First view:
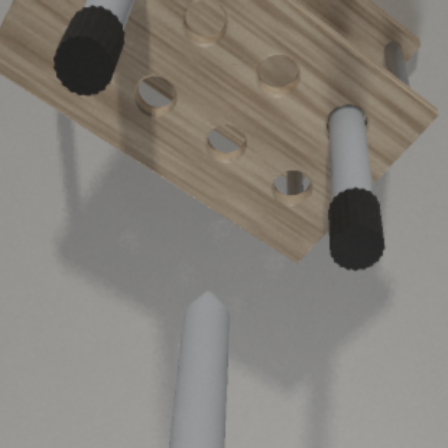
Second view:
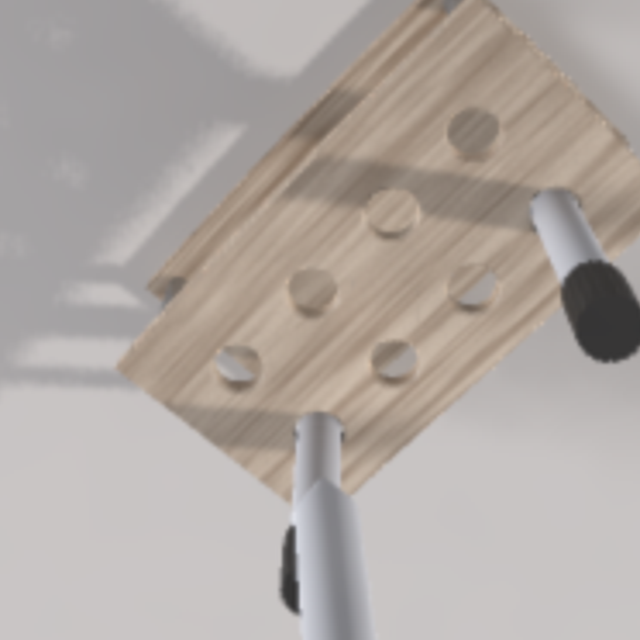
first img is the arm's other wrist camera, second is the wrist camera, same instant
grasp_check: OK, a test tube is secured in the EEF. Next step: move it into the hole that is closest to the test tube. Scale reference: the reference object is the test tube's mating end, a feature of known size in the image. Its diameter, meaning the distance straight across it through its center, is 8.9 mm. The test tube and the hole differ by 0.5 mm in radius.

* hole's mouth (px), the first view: [225, 143]
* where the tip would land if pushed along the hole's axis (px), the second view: [329, 299]
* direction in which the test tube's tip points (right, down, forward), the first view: [0.08, -0.65, 0.76]
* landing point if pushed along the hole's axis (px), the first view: [228, 131]
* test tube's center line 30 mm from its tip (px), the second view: [337, 618]
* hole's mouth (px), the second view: [312, 293]

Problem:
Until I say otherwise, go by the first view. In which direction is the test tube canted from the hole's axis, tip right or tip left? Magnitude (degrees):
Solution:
left, 1.4°

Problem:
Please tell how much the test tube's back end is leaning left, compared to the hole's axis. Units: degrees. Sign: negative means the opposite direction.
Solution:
-1.4

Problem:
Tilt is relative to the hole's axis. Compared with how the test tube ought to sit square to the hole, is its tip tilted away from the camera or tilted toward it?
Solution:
Away from the camera

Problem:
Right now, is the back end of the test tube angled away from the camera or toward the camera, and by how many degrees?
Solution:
Toward the camera, 4.5 degrees
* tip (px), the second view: [323, 484]

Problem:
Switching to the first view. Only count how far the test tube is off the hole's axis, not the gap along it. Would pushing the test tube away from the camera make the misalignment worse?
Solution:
No
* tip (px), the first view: [208, 295]
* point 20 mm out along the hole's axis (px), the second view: [309, 335]
